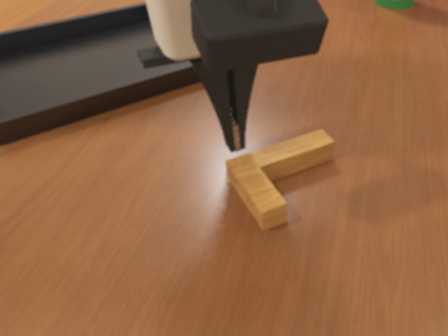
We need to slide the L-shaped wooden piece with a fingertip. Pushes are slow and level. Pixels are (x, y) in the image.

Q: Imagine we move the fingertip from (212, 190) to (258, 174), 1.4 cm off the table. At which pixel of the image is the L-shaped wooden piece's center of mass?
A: (275, 171)

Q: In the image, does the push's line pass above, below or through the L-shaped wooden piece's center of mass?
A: Through it

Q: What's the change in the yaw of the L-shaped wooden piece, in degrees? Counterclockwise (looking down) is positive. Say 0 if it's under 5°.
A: 0
